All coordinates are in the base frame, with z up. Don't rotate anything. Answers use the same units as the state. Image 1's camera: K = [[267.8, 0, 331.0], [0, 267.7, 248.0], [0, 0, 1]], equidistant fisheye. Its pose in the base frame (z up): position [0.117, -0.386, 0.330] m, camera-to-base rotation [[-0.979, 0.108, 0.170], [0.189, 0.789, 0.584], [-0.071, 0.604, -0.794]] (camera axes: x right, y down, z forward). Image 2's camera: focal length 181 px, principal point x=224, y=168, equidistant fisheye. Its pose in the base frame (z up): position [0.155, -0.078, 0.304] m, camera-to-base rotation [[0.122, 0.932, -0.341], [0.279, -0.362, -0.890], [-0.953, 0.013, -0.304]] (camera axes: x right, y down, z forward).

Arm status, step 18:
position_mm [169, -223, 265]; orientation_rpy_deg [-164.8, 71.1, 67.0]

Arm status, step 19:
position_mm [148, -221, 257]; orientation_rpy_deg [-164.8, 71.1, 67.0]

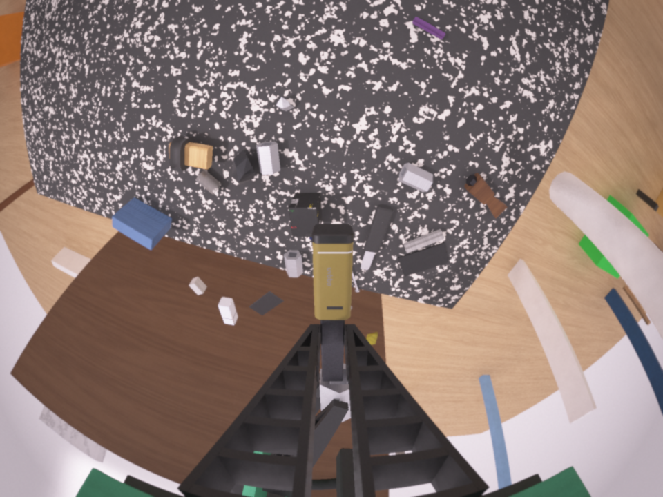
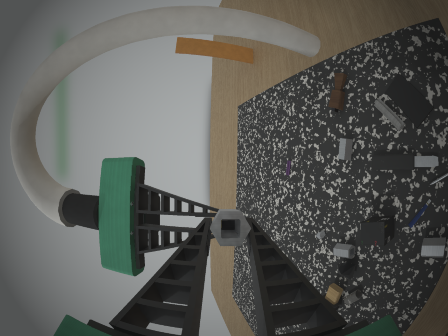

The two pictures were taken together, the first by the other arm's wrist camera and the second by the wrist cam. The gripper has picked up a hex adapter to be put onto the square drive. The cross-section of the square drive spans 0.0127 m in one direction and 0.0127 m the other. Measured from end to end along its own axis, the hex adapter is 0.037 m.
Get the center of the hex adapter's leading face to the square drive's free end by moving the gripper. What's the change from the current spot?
[4, -1, -1]
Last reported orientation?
[-164.8, 71.1, 67.0]
